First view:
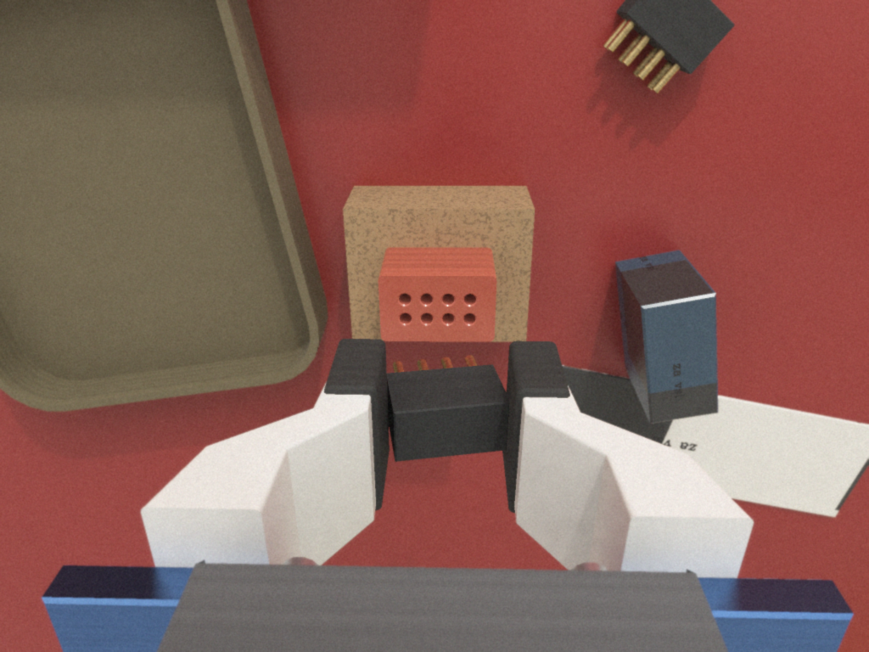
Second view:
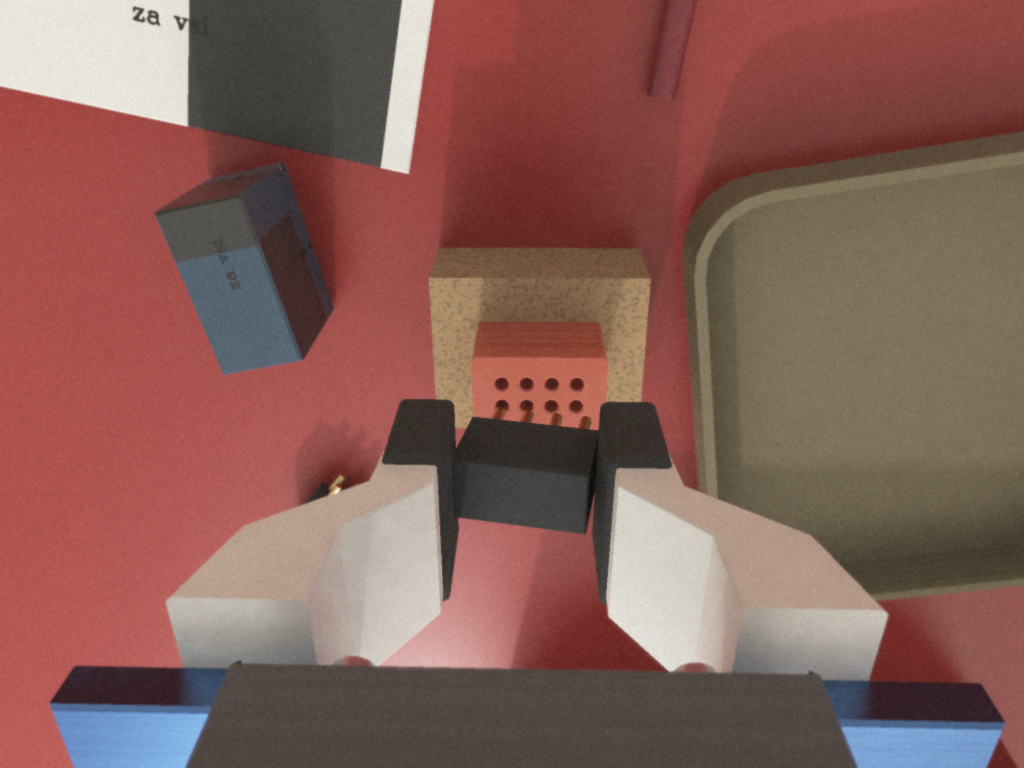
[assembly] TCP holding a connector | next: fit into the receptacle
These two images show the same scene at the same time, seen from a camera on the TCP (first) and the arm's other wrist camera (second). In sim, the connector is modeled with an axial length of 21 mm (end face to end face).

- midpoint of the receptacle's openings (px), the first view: (437, 309)
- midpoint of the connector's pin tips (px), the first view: (433, 372)
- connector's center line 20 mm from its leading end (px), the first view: (451, 428)
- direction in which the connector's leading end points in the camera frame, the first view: [-0.17, -0.46, 0.87]
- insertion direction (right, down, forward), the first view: [0.02, -0.46, 0.89]
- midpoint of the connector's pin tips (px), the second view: (542, 428)
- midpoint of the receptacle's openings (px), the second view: (539, 395)
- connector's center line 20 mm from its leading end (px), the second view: (520, 493)
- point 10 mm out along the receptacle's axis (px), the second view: (539, 420)
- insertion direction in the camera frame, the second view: [0.02, -0.46, 0.89]
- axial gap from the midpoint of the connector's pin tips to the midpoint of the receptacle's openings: 21 mm
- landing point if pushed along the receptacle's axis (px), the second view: (541, 375)
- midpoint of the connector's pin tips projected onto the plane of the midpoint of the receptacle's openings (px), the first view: (435, 326)

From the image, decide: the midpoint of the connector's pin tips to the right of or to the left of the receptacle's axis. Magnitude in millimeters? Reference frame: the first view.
0 mm

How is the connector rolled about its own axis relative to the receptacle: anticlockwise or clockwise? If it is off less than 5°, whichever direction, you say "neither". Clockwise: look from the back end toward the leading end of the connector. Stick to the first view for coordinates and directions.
neither

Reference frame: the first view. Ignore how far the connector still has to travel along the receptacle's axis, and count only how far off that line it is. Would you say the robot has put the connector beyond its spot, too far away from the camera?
Yes

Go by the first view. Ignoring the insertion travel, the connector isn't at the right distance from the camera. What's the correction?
Bring it closer to the camera.

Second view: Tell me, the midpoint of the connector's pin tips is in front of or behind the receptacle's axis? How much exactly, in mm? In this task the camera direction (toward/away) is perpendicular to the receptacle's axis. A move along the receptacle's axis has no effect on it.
in front, 5 mm

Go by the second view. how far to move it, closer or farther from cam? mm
farther, 5 mm
